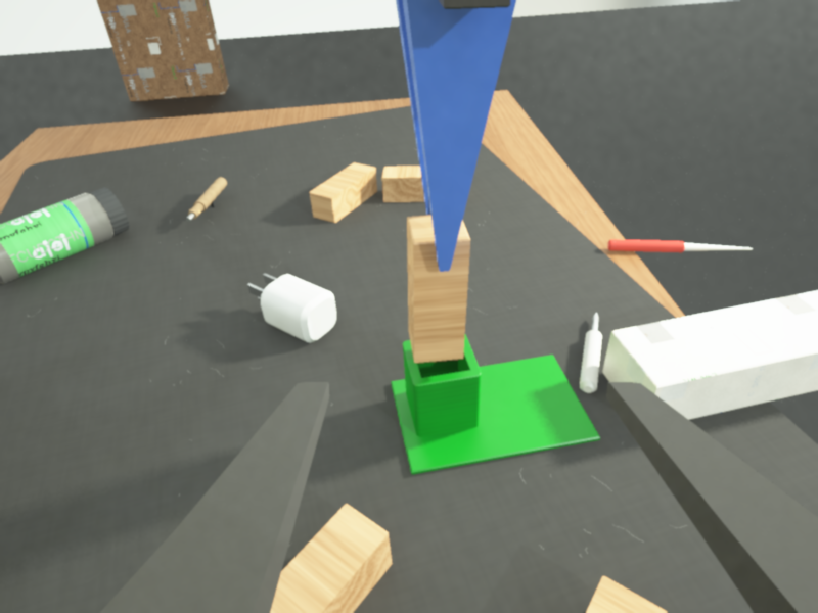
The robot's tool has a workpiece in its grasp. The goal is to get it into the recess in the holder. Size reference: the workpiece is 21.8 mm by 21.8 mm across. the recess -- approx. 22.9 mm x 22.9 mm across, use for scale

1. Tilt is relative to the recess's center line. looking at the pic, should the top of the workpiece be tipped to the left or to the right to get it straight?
left

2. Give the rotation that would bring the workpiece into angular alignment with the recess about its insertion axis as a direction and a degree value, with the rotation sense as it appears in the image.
anticlockwise 4 deg

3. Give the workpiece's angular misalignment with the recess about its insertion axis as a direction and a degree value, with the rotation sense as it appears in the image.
clockwise 4 deg

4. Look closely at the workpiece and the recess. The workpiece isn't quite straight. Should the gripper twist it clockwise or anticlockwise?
anticlockwise

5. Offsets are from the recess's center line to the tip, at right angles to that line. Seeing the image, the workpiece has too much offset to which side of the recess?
The left

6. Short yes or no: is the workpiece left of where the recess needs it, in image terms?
Yes

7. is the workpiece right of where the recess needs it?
no
